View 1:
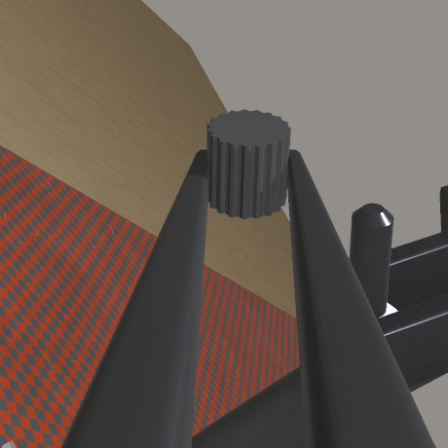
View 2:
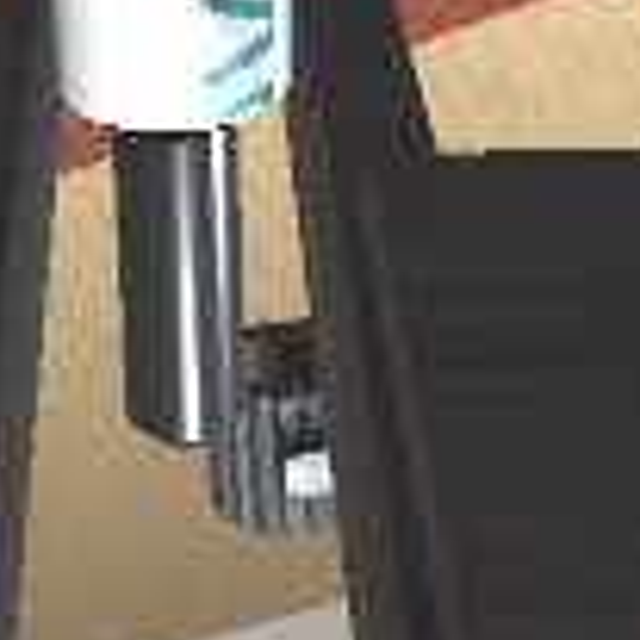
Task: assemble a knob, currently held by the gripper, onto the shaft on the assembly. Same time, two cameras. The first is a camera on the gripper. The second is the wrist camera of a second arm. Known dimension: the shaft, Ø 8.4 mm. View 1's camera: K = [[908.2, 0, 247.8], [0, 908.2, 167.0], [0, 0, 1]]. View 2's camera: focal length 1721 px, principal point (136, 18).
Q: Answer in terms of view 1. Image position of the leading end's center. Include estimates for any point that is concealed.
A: (246, 197)
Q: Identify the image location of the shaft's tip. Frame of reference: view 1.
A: (373, 208)
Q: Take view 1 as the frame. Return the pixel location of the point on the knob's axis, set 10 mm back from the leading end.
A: (248, 147)
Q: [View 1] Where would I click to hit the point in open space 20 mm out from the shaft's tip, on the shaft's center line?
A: (379, 116)
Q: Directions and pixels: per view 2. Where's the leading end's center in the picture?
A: (279, 358)
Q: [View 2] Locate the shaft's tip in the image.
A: (185, 431)
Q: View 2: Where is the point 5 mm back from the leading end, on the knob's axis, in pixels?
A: (282, 408)
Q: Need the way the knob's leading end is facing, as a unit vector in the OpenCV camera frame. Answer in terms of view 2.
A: [-0.08, -0.95, -0.31]
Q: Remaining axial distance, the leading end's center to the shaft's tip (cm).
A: 1.22 cm
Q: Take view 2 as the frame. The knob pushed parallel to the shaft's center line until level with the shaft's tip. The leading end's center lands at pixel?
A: (277, 234)
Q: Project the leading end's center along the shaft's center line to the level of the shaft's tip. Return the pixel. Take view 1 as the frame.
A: (246, 256)
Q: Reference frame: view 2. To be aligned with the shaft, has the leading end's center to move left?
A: yes
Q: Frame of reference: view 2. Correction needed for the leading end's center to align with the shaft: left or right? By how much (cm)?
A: left, 0.74 cm
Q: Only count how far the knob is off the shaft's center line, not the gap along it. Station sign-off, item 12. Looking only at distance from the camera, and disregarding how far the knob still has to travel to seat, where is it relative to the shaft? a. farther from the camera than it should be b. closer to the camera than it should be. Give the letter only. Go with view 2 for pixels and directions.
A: a
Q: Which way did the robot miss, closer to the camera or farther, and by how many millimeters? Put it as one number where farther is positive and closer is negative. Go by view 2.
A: +30.0 mm
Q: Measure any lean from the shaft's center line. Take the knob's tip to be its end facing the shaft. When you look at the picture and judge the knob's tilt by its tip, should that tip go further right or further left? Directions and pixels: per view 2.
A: The tip should go further right.
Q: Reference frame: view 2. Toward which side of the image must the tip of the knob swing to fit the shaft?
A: Right
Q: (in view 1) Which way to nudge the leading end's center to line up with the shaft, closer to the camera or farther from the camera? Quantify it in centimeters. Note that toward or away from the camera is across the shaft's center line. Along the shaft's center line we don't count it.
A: farther, 1.98 cm
